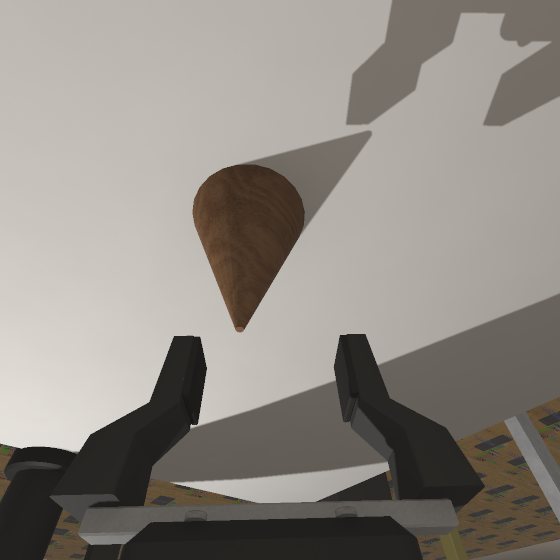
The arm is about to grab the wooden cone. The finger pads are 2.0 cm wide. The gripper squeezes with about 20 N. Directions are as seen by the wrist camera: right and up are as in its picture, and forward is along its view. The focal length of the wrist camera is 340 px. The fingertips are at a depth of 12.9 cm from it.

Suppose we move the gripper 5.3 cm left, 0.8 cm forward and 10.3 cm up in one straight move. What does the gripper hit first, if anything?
Nothing

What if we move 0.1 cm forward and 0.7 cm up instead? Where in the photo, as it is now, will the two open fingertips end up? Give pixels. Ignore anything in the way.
(204, 333) and (335, 332)

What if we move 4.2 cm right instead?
(317, 352) and (448, 351)

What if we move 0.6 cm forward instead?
(207, 349) and (333, 347)

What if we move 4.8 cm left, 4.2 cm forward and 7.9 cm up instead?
(127, 176) and (227, 176)
